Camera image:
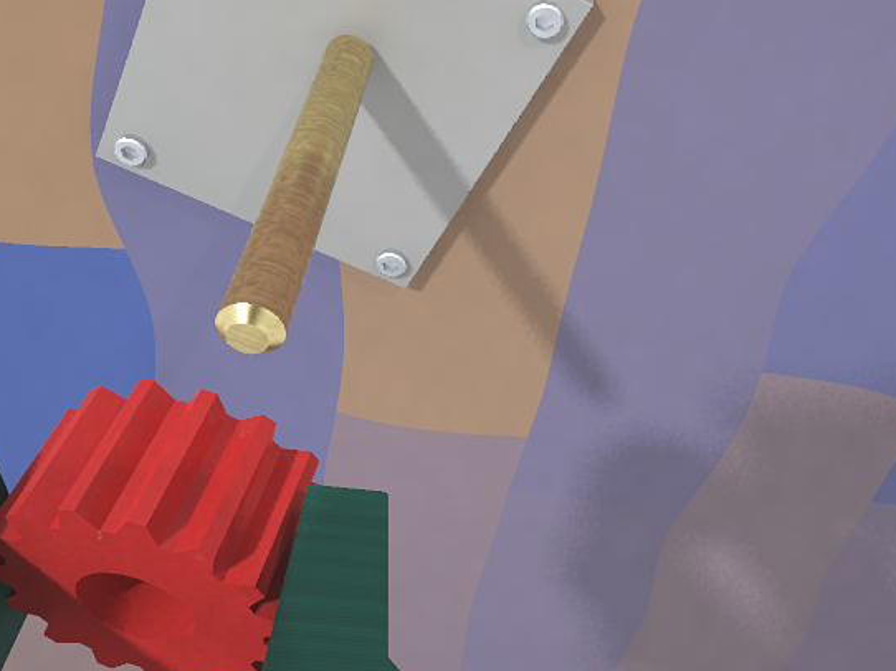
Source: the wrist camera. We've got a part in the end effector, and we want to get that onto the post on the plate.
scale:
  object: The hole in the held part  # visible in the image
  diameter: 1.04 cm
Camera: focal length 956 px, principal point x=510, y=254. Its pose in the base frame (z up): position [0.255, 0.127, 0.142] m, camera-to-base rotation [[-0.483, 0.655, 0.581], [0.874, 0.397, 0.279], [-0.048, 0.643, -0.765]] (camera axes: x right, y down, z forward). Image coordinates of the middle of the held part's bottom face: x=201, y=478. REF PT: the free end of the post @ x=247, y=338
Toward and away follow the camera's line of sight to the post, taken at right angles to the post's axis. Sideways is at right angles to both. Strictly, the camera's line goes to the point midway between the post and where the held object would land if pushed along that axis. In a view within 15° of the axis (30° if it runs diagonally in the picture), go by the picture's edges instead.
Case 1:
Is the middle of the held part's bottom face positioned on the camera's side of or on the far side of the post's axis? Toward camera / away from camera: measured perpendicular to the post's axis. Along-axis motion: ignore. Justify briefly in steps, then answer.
Leading end at x=201, y=478, post at x=247, y=338
Gap along the axis ≈ 19.1 mm
Pushed straight on, it lands at x=252, y=336
Its miss has a component of 3.9 px towards the camera
Scale that way ≈ 6.16 px/mm
Offset = 3.9 / 6.16 = 0.6 mm
Final answer: camera's side
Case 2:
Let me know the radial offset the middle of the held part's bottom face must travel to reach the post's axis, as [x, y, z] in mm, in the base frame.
[0.7, -0.4, 0.0]
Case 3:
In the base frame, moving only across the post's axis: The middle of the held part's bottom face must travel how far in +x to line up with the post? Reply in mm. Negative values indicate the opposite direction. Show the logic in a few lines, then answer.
Move right ≈ -0.4 mm, along [-0.10, 1.00, 0.00]
Move away from the camera ≈ 0.6 mm, along [1.00, 0.10, 0.00]
x: -0.4 × -0.1 + 0.6 × 1.0 = 0.6 mm
Final answer: 0.6
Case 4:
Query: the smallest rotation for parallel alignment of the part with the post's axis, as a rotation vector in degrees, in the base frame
[-6, -3, 0]
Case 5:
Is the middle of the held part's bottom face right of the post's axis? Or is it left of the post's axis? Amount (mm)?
0.4 mm right
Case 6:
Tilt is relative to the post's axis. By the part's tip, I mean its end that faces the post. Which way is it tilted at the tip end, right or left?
right
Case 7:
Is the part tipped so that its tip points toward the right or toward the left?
Its tip points toward the right.
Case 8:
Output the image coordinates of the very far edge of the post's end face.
x=242, y=352
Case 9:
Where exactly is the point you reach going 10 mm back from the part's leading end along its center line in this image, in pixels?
x=153, y=572
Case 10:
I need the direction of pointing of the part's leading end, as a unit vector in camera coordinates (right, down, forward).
[0.17, -0.63, 0.76]
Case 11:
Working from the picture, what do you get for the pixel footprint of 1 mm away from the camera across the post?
6.1
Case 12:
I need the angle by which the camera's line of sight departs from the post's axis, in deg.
48
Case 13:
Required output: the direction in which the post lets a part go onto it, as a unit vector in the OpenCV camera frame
[0.05, -0.64, 0.76]
